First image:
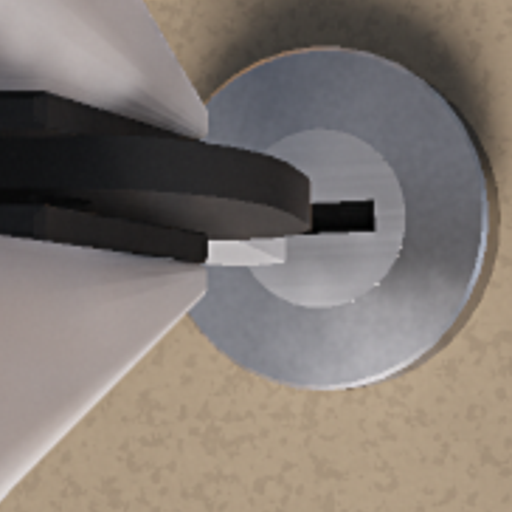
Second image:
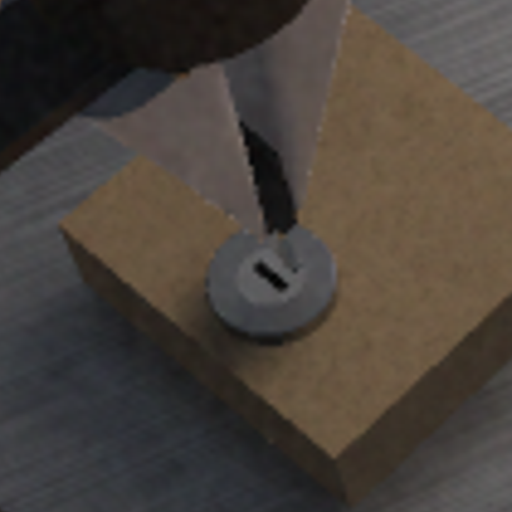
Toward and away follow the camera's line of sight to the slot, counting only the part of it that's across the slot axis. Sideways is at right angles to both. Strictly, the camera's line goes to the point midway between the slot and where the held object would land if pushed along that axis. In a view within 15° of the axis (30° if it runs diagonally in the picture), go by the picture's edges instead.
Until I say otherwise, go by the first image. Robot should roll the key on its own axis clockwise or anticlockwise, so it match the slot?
anticlockwise

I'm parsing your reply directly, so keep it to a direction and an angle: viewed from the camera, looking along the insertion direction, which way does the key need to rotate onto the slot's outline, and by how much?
counterclockwise 3°

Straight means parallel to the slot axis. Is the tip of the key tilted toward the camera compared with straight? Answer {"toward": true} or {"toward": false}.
{"toward": false}

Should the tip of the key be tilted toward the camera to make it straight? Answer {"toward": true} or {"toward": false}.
{"toward": true}

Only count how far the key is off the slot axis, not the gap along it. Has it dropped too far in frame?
Yes

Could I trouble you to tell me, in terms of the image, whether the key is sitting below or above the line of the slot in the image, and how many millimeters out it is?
Below, 4.1 mm

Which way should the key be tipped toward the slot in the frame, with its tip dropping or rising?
rising

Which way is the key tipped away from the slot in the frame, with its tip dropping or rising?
dropping

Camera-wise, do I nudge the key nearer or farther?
nearer

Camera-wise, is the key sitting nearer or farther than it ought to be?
farther

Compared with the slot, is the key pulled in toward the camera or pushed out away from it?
Pushed out
